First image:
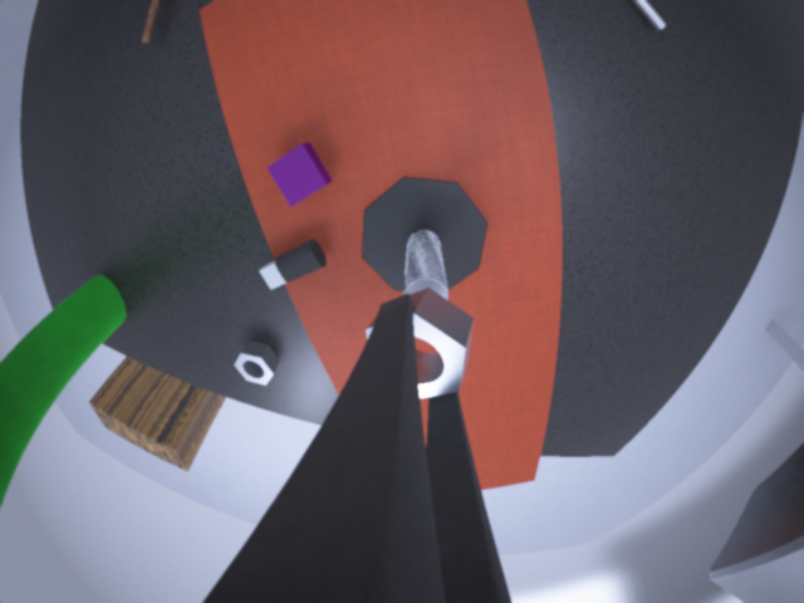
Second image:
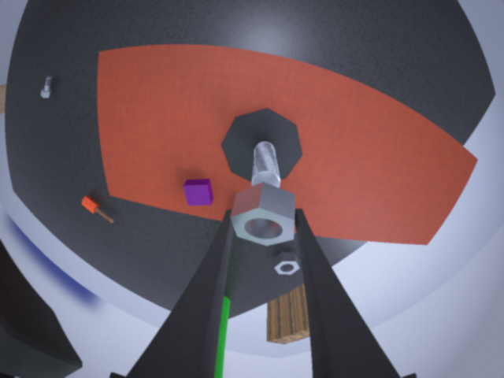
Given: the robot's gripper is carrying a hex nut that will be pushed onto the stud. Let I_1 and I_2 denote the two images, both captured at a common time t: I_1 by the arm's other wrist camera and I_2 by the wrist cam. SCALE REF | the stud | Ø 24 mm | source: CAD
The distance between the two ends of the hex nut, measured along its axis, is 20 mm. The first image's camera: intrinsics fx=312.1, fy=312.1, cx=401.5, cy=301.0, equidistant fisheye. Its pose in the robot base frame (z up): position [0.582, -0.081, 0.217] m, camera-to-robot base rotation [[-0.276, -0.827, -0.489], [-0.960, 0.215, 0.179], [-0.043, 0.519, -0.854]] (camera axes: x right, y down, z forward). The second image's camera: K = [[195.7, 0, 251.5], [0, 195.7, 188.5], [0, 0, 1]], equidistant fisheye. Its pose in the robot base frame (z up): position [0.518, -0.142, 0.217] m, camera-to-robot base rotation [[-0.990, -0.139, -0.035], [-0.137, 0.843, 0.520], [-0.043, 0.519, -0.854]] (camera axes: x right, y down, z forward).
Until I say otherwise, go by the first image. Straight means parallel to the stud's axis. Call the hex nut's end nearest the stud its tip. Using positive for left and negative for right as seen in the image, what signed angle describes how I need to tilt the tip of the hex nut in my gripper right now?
17°

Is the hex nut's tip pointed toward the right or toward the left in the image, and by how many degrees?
Toward the right, 17°
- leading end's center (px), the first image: [427, 331]
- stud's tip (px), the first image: [426, 298]
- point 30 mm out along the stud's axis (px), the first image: [427, 333]
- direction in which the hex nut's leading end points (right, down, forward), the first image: [0.33, -0.49, 0.81]
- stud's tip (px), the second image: [266, 183]
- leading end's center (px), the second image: [266, 204]
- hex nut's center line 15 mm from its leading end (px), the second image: [264, 222]
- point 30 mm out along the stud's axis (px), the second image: [266, 205]
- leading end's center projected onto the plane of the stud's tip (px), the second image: [266, 183]
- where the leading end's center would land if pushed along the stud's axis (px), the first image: [426, 298]
